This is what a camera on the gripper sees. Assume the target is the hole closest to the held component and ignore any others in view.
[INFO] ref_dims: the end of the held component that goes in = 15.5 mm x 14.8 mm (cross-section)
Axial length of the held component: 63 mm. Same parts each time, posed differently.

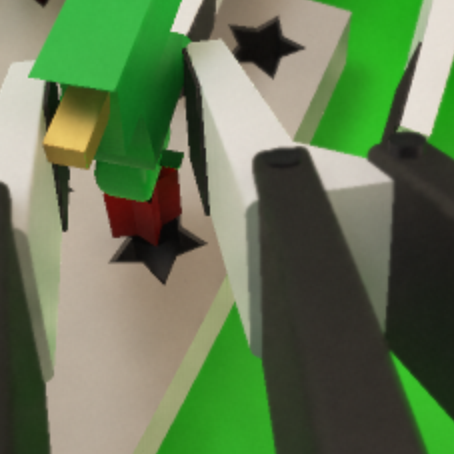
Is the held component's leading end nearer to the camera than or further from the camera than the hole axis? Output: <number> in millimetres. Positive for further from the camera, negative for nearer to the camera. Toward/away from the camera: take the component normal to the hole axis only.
2
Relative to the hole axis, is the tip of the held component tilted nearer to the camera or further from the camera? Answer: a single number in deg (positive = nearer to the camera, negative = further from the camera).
2.3

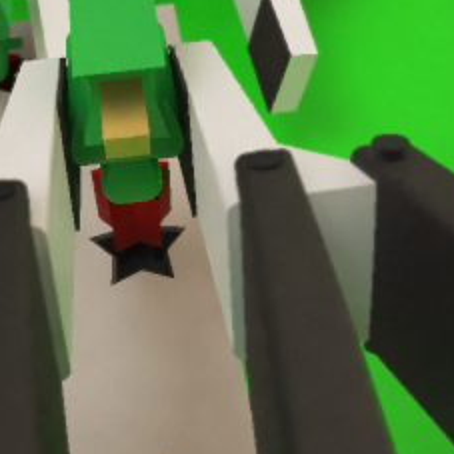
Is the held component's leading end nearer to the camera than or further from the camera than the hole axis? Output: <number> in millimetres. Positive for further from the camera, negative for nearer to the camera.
0
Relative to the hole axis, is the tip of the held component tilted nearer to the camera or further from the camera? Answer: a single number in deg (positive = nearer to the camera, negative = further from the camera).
0.0

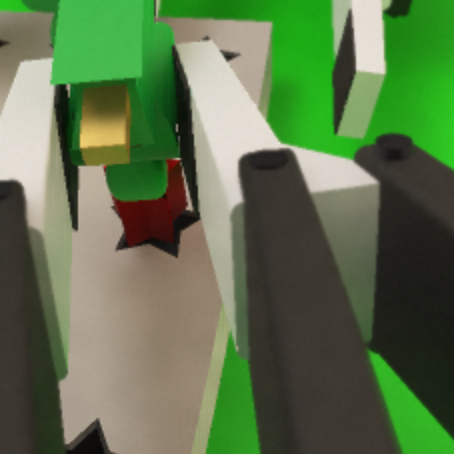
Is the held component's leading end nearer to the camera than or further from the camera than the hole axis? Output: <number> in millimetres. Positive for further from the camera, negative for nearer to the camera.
-2
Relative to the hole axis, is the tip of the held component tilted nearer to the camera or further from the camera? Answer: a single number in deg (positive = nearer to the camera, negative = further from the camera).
-9.6

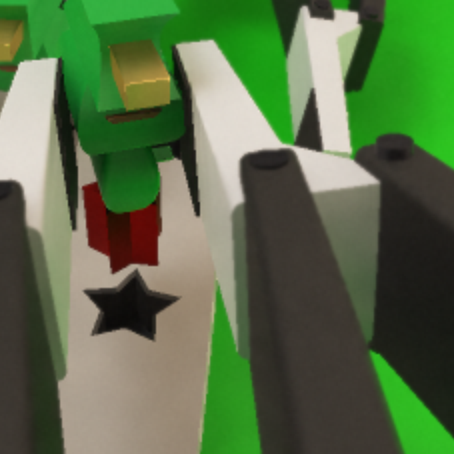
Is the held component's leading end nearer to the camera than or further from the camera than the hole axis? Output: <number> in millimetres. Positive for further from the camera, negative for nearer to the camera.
3
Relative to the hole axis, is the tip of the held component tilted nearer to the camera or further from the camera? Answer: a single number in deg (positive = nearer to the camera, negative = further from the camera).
0.0

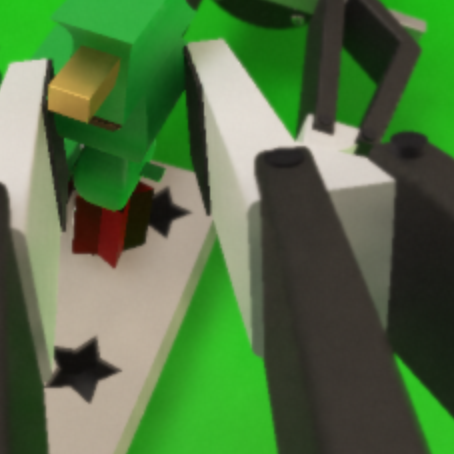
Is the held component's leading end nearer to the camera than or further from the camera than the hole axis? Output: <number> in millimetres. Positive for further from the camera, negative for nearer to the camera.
-5
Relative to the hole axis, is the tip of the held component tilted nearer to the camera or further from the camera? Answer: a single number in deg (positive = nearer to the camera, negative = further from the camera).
3.6

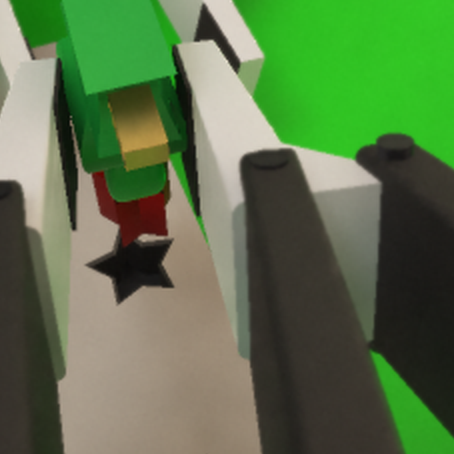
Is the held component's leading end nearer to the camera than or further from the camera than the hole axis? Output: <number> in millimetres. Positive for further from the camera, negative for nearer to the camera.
0
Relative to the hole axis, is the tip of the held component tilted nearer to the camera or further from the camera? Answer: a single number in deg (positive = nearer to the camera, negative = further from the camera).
-3.4

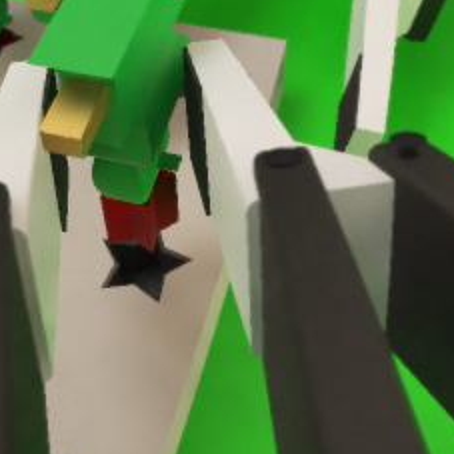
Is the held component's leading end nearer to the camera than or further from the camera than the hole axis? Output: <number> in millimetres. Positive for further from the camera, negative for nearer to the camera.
-1
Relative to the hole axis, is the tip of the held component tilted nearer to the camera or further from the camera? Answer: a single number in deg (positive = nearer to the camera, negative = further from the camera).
-0.1
